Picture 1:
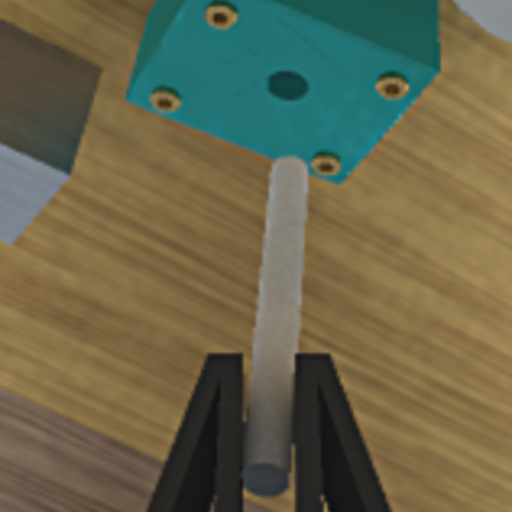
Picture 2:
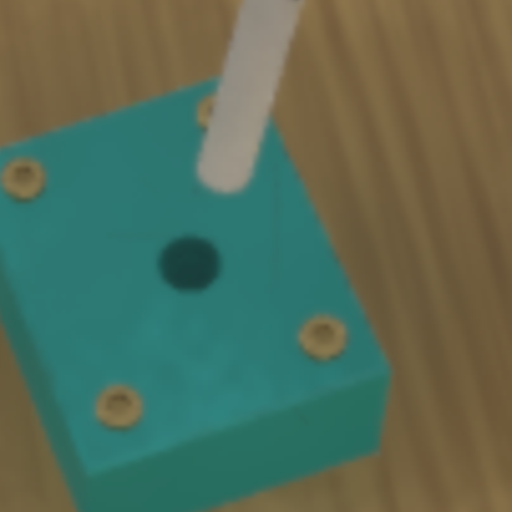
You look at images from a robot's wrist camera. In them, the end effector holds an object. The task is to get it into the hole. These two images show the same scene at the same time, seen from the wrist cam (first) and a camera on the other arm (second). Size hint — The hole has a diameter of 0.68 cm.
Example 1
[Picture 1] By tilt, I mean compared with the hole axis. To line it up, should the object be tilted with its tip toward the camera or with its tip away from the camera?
Tilt it 12° with its tip toward the camera.

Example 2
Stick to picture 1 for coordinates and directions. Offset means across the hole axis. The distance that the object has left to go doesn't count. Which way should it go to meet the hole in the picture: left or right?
Left

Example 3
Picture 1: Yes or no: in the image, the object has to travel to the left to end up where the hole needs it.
Yes

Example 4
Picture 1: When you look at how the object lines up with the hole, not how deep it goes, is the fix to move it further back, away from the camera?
Yes

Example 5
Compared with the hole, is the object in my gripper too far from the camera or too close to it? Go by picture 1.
It's too close to the camera.
